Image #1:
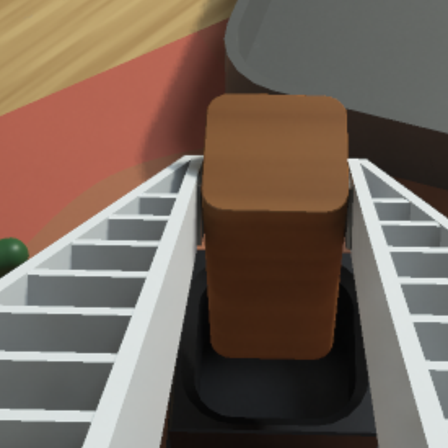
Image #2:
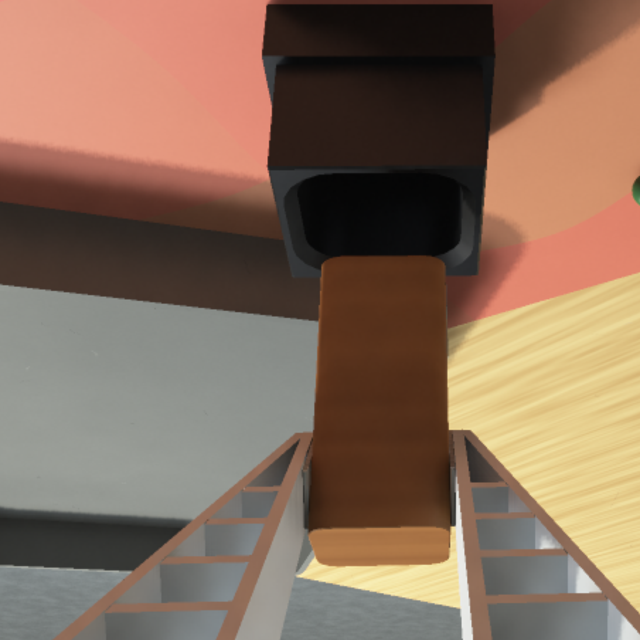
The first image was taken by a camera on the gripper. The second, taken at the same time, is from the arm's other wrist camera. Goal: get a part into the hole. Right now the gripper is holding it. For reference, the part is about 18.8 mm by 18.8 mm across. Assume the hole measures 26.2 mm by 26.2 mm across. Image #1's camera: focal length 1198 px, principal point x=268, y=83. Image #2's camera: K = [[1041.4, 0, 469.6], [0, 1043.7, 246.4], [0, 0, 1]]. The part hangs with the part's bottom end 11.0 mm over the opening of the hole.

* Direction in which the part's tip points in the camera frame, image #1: [-0.01, 0.63, 0.78]
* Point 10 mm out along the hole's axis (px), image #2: x=381, y=280
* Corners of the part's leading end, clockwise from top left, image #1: x=215, y=250, x=331, y=253, x=333, y=360, x=209, y=357
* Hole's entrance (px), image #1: x=275, y=336
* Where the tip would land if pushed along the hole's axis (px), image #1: x=271, y=336
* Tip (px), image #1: x=272, y=303
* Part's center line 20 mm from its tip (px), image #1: x=274, y=236
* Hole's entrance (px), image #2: x=381, y=227
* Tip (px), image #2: x=385, y=286
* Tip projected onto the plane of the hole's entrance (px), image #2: x=385, y=227
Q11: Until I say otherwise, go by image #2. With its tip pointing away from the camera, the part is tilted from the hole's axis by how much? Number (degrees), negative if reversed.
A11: 0
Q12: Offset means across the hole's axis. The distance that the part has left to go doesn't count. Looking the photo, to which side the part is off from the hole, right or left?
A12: Right
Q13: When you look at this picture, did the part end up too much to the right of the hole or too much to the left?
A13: right
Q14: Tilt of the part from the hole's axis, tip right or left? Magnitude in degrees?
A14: 0°
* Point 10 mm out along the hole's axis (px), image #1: x=276, y=307
